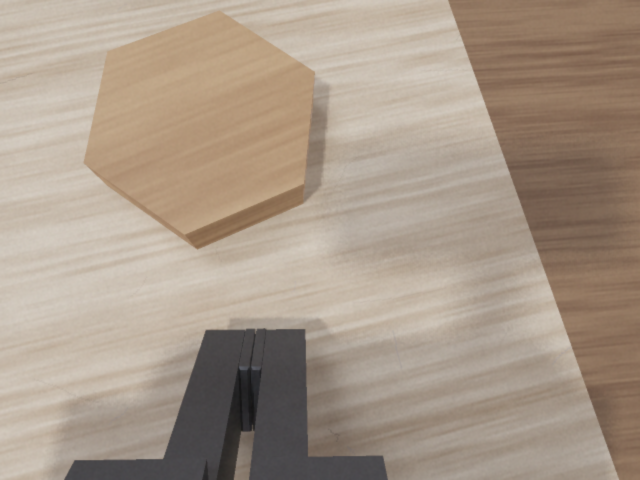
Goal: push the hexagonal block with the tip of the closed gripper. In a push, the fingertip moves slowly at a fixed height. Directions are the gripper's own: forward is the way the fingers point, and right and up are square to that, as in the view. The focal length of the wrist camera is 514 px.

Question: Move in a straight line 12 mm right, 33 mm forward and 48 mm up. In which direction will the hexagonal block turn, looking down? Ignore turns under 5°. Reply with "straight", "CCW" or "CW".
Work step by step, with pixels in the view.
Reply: The push goes from [257, 357] to [308, 133].
In the view, it goes mostly up.
The center of mass is at [208, 129].
The push's line passes right of the center of mass.
Pushing up, right of the center of mass, turns it counterclockwise.
Answer: CCW
